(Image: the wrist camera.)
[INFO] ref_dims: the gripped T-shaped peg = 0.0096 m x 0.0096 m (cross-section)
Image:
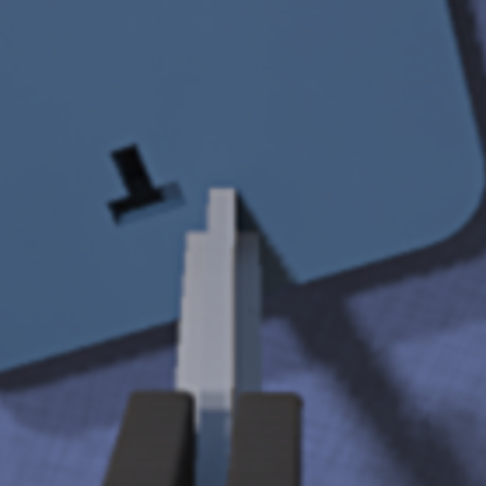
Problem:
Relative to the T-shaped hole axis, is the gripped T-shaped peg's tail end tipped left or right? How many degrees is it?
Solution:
0 degrees
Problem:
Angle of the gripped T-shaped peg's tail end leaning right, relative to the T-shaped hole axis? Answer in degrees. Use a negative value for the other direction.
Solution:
0
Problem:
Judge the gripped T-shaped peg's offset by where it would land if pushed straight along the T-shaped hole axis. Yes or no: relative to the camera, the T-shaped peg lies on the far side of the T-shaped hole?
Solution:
Yes
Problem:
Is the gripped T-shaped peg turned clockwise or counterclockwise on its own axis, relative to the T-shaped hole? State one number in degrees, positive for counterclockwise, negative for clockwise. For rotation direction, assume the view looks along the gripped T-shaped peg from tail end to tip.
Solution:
-18
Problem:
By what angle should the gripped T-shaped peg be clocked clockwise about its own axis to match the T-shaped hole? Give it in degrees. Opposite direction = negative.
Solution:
-18
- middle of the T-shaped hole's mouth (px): (137, 182)
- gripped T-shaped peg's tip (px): (222, 221)
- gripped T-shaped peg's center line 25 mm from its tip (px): (220, 316)
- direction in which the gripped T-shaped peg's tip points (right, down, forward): [-0.07, -0.62, 0.78]
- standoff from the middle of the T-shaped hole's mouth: 1.2 mm
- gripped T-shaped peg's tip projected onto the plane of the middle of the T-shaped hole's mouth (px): (223, 217)
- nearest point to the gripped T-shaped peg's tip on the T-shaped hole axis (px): (137, 186)
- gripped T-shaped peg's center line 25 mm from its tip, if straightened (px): (219, 315)
